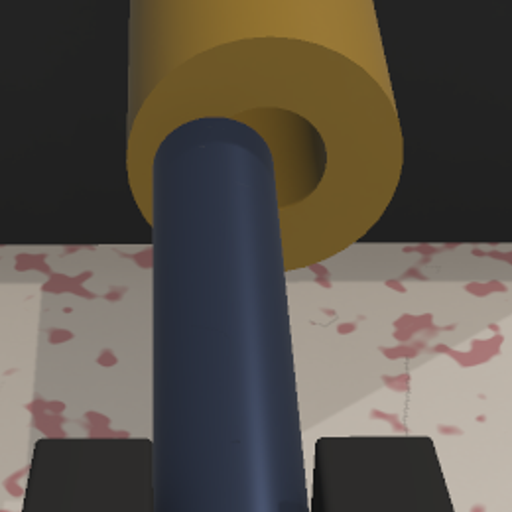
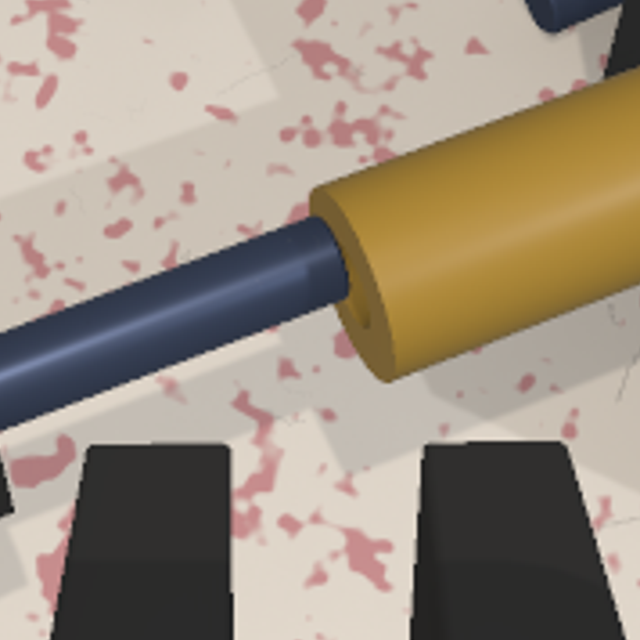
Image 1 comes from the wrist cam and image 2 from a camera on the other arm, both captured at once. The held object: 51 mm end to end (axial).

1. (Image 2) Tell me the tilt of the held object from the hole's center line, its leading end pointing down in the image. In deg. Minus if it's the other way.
0
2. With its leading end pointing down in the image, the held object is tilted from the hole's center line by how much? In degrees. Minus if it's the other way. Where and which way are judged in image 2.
0
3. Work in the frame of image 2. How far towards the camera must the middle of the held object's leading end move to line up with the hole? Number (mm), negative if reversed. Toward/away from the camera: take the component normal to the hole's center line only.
2
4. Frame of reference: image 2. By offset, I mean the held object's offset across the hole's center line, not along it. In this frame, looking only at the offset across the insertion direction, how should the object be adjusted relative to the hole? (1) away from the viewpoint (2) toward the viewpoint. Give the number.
2
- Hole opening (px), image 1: [264, 161]
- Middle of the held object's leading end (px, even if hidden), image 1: [213, 166]
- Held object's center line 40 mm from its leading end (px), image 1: [230, 502]
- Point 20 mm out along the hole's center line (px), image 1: [279, 307]
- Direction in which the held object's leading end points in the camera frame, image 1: [-0.01, -0.63, 0.78]
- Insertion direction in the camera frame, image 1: [-0.01, -0.63, 0.78]
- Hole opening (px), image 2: [350, 285]
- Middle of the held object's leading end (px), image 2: [333, 255]
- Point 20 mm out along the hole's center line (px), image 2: [180, 350]
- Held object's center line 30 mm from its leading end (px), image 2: [77, 353]
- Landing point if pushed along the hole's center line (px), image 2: [334, 255]
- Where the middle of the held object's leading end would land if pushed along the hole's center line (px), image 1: [212, 165]
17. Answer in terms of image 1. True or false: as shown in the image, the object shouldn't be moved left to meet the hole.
True
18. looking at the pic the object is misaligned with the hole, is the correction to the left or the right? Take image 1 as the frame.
to the right
